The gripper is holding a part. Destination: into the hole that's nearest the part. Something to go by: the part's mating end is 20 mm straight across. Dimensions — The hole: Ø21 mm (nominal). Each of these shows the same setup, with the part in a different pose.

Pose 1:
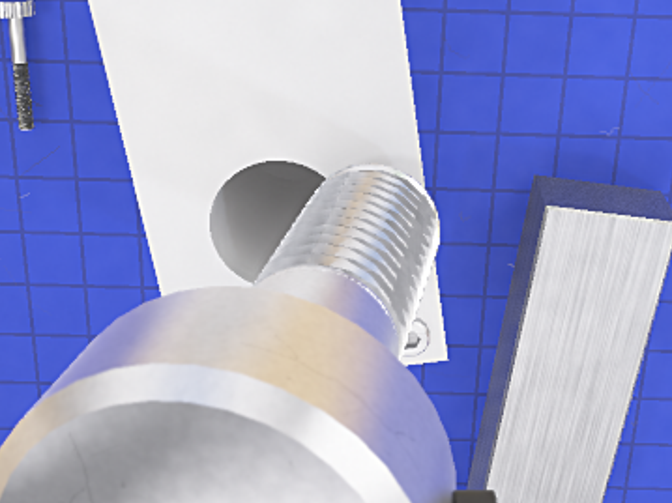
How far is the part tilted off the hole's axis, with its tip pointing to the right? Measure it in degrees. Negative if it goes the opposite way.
10.5
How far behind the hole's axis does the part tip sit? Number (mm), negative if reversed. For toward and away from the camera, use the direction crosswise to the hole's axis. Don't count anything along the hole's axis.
-3
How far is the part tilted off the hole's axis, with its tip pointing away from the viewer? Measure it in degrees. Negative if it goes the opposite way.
1.9
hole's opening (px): [279, 226]
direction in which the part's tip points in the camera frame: [0.18, -0.38, 0.91]

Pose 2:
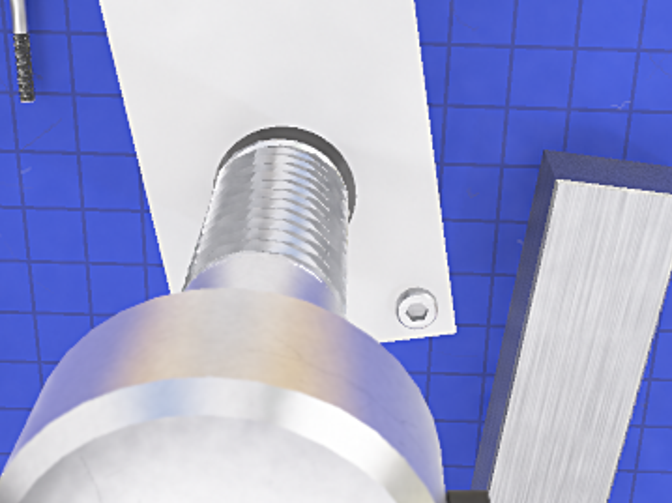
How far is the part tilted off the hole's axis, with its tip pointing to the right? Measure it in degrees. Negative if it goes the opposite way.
-0.3
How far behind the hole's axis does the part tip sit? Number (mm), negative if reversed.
0
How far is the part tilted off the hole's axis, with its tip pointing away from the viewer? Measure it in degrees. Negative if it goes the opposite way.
0.1
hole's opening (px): [284, 194]
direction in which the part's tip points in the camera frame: [0.00, -0.43, 0.90]

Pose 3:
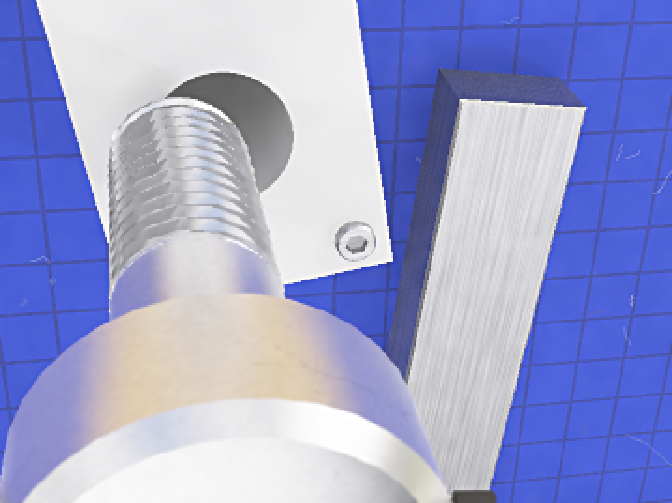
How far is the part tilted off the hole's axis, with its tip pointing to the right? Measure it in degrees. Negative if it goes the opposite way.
0.0
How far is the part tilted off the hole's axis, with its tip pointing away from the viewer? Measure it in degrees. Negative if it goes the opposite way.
-0.1
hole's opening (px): [222, 140]
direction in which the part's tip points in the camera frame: [-0.19, -0.51, 0.84]

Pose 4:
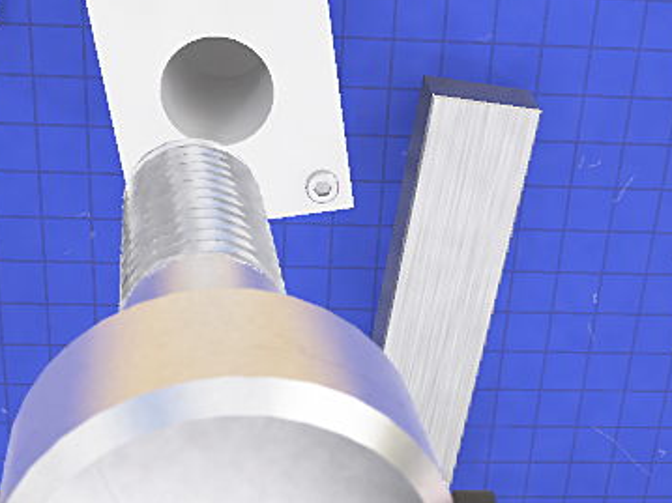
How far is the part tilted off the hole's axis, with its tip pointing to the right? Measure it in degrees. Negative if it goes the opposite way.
-5.0
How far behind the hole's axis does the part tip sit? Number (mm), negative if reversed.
1
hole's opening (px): [217, 92]
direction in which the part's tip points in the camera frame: [-0.17, -0.43, 0.89]

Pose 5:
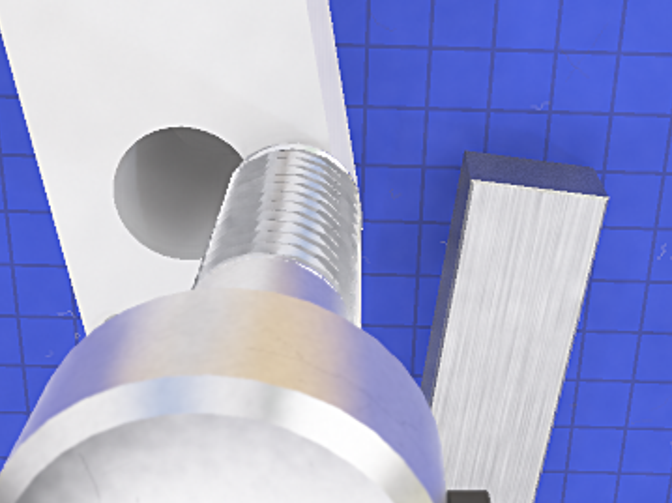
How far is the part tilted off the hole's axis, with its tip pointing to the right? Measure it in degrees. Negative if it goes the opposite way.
1.3
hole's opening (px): [184, 195]
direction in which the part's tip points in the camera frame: [0.02, -0.42, 0.91]

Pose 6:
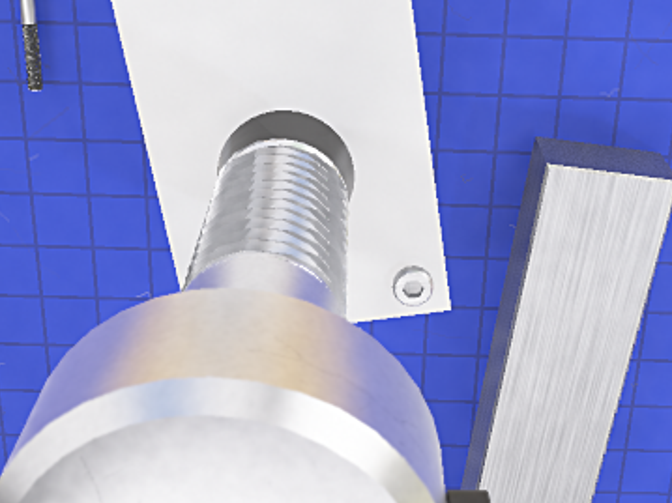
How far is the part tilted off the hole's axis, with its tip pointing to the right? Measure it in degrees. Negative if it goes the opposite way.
0.0
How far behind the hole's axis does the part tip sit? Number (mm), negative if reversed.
0
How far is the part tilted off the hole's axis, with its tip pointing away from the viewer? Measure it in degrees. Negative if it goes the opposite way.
0.0
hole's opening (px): [285, 176]
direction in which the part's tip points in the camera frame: [0.00, -0.43, 0.90]

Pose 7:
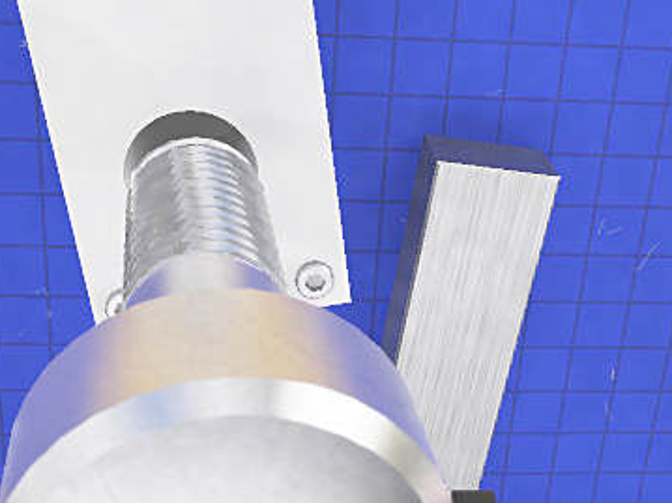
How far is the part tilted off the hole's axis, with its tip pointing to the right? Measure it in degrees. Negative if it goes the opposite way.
-3.2
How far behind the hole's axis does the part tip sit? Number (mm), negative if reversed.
-2
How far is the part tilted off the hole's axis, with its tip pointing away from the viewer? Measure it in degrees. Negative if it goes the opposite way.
0.4
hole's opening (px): [191, 174]
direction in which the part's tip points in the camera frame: [-0.16, -0.43, 0.89]
